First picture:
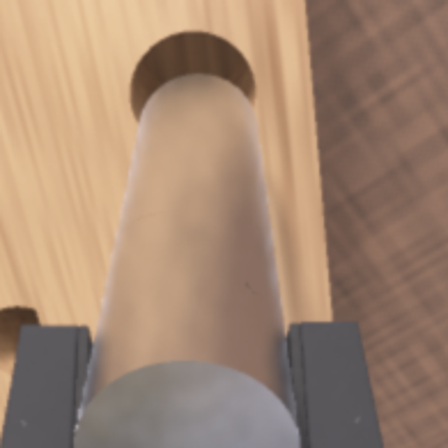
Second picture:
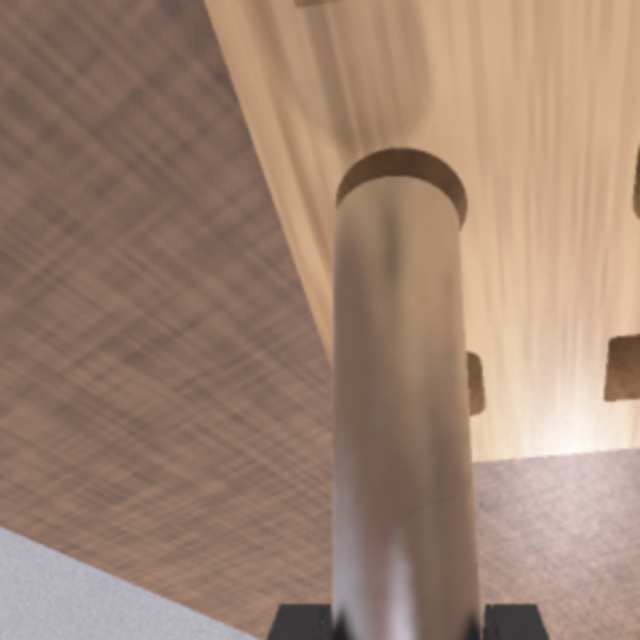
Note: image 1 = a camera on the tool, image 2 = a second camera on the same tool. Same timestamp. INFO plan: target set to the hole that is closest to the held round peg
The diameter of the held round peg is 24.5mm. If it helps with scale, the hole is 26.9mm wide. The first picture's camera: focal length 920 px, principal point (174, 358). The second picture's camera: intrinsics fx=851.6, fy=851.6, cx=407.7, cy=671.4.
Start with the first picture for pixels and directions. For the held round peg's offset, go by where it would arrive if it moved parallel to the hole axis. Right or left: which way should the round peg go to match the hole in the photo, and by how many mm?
Left, 0.9 mm
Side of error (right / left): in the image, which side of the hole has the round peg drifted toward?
Right
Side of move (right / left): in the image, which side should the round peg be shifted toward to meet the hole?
Left
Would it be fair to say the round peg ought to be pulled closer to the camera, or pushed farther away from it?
pulled
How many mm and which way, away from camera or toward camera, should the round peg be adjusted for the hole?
4.4 mm toward the camera.
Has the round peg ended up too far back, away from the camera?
Yes
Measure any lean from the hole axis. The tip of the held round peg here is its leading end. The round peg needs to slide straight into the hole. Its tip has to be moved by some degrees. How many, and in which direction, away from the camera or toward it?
3 degrees, toward the camera.
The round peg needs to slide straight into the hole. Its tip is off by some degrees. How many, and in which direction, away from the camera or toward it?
3 degrees, away from the camera.
